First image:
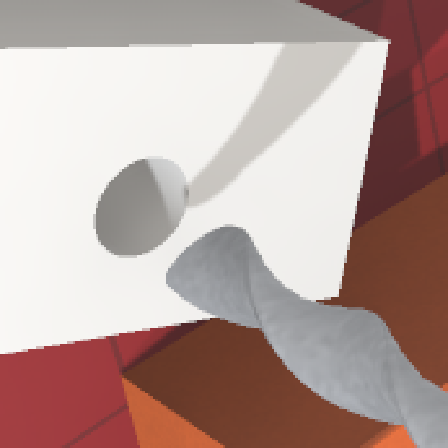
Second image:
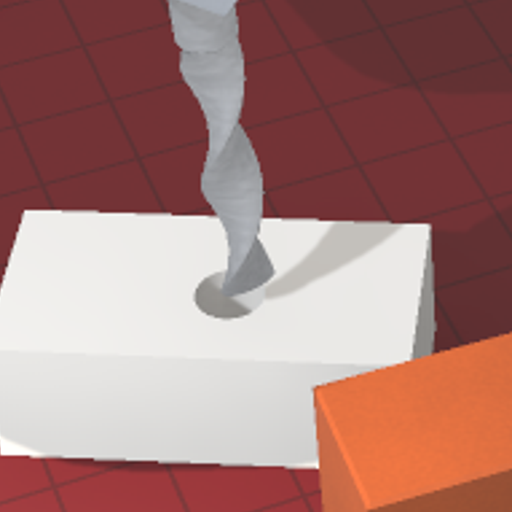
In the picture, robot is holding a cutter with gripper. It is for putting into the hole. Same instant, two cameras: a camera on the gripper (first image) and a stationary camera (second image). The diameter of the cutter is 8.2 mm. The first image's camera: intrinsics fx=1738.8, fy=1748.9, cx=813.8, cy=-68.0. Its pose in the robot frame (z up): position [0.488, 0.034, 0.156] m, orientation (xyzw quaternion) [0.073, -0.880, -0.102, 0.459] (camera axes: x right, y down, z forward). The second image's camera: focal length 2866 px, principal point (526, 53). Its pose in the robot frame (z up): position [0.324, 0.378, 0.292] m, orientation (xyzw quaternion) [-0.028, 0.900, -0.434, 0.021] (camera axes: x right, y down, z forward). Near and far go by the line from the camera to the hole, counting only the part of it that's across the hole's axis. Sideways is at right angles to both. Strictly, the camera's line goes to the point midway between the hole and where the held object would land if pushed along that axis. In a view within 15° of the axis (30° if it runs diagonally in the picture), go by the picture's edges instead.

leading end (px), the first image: (201, 255)
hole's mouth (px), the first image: (142, 207)
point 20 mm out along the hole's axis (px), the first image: (273, 283)
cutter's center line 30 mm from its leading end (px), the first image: (398, 388)
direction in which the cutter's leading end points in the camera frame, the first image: [-0.76, -0.26, 0.59]
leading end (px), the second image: (248, 281)
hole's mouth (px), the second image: (229, 294)
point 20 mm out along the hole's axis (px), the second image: (218, 184)
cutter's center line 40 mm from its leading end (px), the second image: (210, 53)
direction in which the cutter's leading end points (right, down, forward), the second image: [0.06, 0.77, 0.63]
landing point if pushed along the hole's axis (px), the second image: (250, 311)
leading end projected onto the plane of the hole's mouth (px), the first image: (167, 235)

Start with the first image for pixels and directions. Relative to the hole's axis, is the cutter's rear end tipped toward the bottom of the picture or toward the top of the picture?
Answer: down

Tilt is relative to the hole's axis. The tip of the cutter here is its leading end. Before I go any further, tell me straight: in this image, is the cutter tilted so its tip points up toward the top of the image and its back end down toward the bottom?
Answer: Yes

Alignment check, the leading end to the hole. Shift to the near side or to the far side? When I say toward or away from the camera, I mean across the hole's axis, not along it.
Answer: near side

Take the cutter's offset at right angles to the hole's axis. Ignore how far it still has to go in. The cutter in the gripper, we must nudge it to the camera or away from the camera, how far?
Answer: To the camera, 4.5 mm.

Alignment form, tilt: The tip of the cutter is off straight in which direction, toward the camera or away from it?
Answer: The tip is off straight by 2° away from the camera.

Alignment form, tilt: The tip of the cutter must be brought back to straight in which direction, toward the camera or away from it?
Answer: The tip must be brought back 2° toward the camera.

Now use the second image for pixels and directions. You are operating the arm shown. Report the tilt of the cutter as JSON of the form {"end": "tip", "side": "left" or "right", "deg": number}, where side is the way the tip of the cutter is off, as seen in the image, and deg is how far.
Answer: {"end": "tip", "side": "right", "deg": 3}

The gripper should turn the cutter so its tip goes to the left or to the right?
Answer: So the tip goes to the left.
